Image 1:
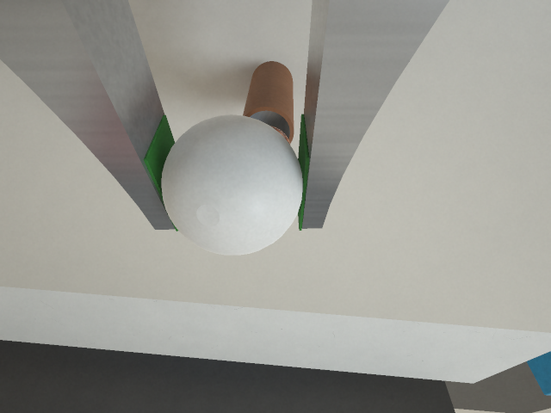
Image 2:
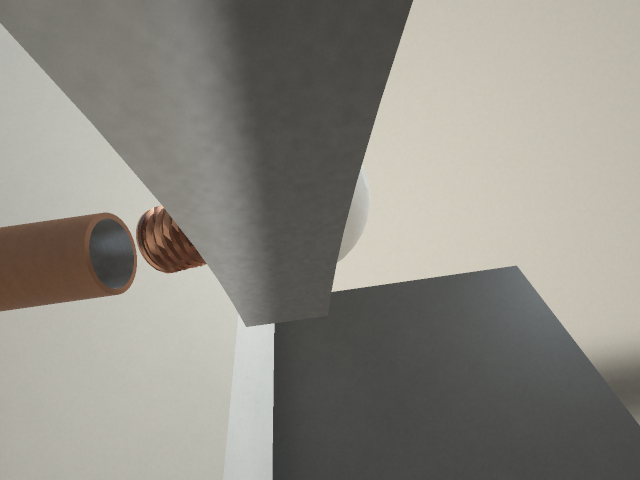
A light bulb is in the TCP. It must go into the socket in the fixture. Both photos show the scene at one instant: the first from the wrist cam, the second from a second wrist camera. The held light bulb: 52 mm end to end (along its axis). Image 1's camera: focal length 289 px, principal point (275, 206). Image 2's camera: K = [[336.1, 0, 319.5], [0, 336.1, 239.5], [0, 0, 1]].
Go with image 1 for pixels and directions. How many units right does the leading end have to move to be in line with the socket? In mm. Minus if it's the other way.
-1
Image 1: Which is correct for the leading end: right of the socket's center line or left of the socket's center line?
right
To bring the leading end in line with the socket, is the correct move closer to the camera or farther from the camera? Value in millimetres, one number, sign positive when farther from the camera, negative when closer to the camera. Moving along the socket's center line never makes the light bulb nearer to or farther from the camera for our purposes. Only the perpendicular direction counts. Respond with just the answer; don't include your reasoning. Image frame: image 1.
+1
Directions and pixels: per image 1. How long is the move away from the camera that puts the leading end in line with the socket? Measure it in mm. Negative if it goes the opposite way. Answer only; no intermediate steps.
+1
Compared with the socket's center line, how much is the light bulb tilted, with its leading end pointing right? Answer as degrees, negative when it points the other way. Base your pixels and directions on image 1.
+11
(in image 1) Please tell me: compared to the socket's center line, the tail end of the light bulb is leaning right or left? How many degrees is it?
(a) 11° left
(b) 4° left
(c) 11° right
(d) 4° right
a
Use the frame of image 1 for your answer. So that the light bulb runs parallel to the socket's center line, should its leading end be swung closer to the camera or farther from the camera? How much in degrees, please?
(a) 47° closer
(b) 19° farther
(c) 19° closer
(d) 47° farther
c
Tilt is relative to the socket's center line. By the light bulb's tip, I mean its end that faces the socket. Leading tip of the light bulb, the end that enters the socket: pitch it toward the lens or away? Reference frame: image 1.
Toward the lens
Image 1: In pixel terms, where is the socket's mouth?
(266, 132)
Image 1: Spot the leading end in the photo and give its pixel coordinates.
(267, 149)
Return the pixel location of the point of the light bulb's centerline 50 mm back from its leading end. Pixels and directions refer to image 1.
(212, 211)
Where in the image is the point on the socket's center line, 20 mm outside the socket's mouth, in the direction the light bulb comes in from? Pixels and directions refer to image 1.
(263, 164)
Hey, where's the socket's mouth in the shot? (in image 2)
(113, 253)
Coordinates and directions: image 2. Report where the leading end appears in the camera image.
(164, 240)
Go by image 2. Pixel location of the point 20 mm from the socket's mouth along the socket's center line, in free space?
(194, 242)
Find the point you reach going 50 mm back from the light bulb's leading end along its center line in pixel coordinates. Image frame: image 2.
(354, 181)
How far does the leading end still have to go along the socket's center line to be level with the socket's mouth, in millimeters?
13 mm
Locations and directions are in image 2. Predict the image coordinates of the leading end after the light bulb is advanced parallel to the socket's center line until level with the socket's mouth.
(113, 248)
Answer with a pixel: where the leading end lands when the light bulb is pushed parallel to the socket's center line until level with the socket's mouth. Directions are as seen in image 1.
(269, 130)
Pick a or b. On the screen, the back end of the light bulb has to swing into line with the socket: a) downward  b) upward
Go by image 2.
a
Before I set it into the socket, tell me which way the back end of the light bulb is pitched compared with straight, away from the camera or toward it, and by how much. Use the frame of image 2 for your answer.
Toward the camera by 21°
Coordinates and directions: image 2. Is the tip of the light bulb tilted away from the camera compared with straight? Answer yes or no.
yes
